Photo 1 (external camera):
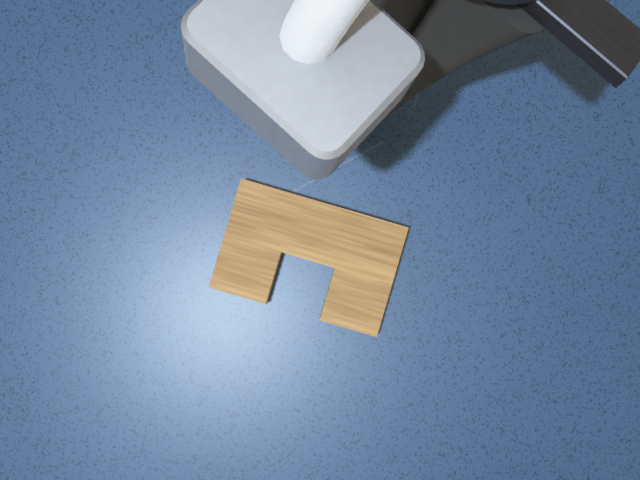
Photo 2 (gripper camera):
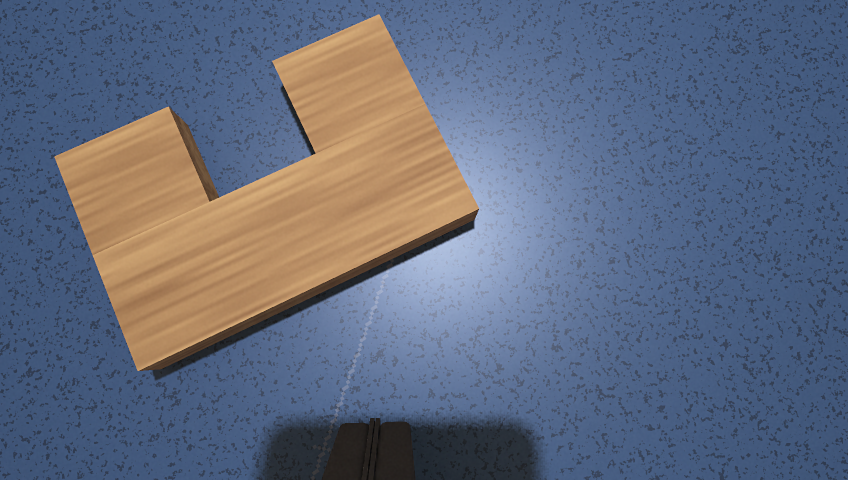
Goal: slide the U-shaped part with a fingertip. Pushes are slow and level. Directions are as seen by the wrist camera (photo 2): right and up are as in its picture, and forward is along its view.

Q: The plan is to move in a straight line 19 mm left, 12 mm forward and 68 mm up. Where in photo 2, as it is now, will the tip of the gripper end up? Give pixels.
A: [299, 132]

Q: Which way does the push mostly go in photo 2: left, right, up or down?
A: up

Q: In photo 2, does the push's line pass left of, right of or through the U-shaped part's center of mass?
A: Right of it

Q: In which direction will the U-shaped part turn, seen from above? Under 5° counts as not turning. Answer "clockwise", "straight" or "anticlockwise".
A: anticlockwise
